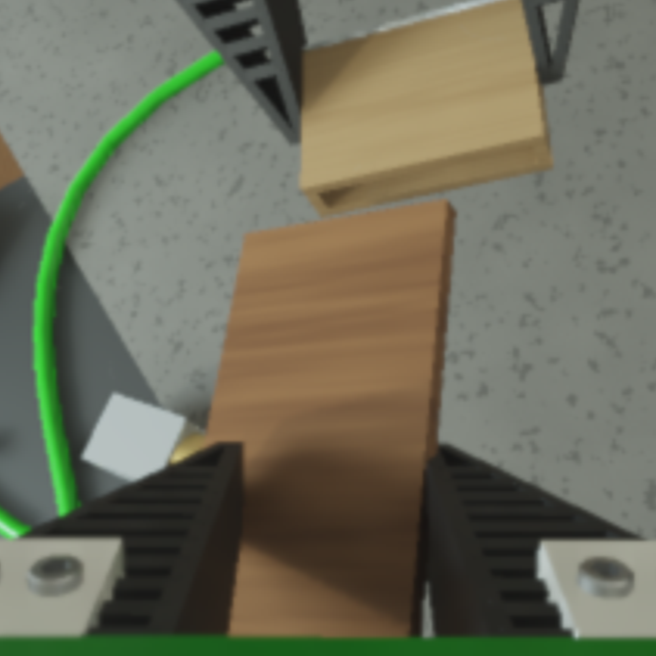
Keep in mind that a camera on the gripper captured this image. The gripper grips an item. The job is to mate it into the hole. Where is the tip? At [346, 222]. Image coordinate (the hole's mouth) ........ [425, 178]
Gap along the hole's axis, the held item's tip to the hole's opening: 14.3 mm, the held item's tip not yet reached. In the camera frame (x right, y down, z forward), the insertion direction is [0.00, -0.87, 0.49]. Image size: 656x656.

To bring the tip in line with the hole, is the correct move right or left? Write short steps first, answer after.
Tip at [346, 222], hole at [425, 178]
Gap along the axis ≈ 14.3 mm
Pushed straight in, it lands at [345, 157]
Its miss has a component of 78.8 px left
Scale that way ≈ 5.32 px/mm
Offset = 78.8 / 5.32 = 14.8 mm
=> right
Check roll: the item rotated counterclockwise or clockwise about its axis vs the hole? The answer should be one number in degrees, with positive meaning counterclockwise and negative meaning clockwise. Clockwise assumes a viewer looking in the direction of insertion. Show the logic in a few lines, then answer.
Across its tip, its midline runs from [251, 238] to [452, 204]
Matched to the hole, that would run from [244, 231] to [456, 212]
So it's rolled about 7° counterclockwise
=> 7
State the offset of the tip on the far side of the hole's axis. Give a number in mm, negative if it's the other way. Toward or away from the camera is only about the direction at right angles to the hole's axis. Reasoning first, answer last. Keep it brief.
Tip at [346, 222], hole at [425, 178]
Gap along the axis ≈ 14.3 mm
Pushed straight in, it lands at [345, 157]
Its miss has a component of 24.0 px to the near side
Scale that way ≈ 3.16 px/mm
Offset = 24.0 / 3.16 = 7.6 mm
=> -7.6
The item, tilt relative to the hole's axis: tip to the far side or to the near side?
near side
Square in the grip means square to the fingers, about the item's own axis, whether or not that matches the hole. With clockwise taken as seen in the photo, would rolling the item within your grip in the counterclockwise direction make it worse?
Yes
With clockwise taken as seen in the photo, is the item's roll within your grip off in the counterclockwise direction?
Yes
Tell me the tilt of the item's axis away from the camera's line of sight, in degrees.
59
